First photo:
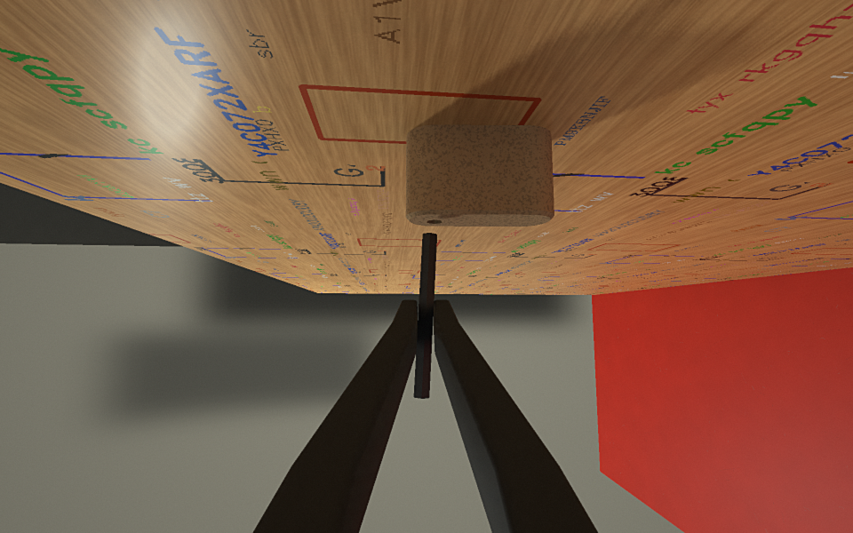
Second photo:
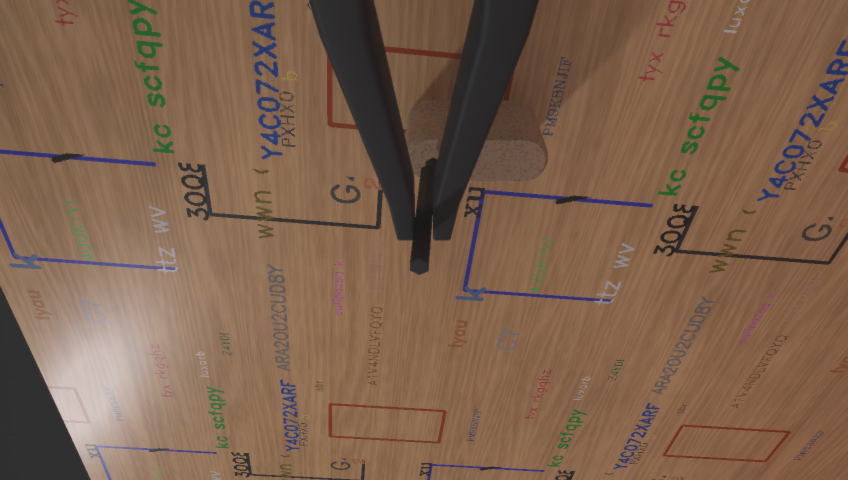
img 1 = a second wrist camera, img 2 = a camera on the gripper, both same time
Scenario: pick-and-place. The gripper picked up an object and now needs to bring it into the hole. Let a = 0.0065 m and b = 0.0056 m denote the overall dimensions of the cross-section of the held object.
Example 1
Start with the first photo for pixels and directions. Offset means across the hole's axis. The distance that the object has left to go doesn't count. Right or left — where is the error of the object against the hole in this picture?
Left

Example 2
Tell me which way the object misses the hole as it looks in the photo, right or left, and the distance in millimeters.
Left, 1.9 millimeters

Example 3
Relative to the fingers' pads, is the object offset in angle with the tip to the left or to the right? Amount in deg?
right, 3°

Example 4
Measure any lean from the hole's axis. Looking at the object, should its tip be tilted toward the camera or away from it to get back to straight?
toward

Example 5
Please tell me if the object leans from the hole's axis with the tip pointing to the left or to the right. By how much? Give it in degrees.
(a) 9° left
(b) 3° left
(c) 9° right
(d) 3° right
d

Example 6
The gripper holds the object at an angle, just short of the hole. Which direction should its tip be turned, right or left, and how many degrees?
Left, 3 degrees

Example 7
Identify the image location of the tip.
(429, 234)

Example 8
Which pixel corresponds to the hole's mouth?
(434, 221)

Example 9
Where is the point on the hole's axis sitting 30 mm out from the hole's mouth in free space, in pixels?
(434, 299)

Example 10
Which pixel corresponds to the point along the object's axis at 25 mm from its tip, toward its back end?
(426, 299)

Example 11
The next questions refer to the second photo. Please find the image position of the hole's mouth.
(433, 164)

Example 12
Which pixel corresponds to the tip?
(428, 171)

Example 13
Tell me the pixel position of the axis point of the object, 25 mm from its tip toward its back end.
(425, 205)

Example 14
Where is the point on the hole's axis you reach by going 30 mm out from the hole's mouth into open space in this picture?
(434, 208)

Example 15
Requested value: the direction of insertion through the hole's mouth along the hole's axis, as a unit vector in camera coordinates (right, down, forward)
[0.00, -0.61, 0.79]

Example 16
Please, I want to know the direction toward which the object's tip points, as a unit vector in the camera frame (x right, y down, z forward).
[0.05, -0.57, 0.82]

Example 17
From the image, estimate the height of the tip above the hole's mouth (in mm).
5.0 mm

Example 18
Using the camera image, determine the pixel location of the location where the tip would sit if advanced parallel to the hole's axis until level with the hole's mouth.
(428, 164)

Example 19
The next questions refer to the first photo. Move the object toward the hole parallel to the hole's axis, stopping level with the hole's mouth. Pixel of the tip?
(429, 221)

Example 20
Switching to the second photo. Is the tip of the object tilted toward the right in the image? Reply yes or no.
yes

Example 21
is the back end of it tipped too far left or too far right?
left
